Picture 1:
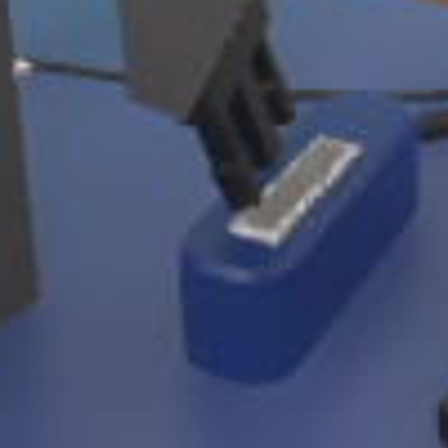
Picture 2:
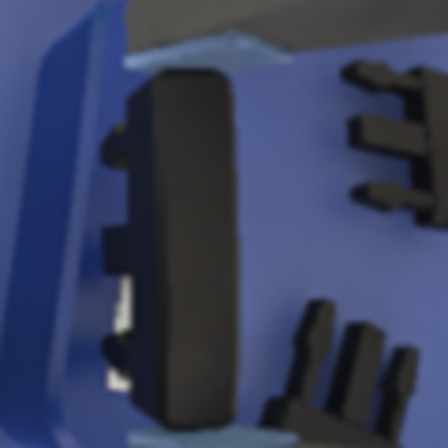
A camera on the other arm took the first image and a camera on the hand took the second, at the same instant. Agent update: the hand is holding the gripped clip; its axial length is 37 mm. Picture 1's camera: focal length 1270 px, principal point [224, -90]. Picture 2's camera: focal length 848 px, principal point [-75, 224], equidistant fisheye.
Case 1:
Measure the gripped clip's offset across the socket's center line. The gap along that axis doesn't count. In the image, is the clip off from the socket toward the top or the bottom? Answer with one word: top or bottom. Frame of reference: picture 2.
top
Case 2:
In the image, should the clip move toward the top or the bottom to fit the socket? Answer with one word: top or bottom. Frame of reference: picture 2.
bottom
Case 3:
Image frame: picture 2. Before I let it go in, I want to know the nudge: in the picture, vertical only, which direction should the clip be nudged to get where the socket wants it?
Down
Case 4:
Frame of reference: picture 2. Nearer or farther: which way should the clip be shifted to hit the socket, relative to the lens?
Farther
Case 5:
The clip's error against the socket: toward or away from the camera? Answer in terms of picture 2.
Toward
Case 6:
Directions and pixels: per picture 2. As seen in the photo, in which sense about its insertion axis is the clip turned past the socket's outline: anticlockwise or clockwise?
anticlockwise
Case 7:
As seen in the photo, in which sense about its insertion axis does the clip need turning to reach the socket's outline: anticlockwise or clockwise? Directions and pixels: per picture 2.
clockwise
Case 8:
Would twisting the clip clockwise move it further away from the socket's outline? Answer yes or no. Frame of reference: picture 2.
No
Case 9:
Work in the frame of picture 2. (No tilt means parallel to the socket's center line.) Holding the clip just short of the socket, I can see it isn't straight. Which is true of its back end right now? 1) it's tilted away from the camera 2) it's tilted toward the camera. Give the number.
2
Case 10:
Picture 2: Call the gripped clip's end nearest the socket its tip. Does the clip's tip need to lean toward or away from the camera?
It needs to lean toward the camera.
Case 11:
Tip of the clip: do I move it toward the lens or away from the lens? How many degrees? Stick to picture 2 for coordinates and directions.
Toward the lens, 17°
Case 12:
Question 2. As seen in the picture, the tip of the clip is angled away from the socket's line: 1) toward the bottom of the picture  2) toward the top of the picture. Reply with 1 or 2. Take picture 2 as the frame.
2
